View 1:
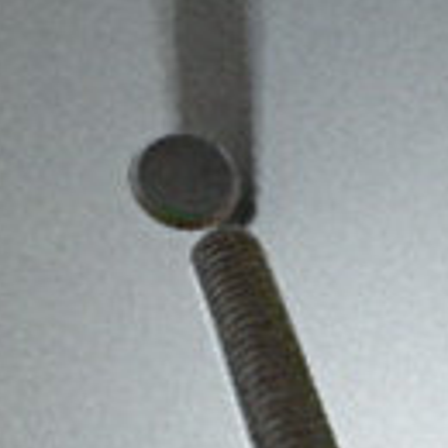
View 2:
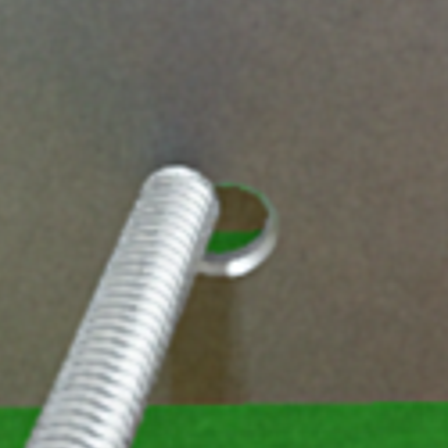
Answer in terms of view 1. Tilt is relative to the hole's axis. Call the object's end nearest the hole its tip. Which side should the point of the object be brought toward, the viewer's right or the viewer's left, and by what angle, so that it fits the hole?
The viewer's right, 16°
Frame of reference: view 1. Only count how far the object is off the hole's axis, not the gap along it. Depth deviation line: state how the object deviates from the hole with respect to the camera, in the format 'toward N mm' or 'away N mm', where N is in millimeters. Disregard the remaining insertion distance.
away 5.3 mm
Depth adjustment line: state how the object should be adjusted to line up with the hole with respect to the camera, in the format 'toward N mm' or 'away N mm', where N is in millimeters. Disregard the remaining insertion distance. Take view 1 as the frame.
toward 5.3 mm
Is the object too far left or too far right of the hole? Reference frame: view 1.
right
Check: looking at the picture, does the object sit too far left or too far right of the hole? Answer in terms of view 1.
Too far right
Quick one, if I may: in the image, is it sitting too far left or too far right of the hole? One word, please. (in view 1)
right
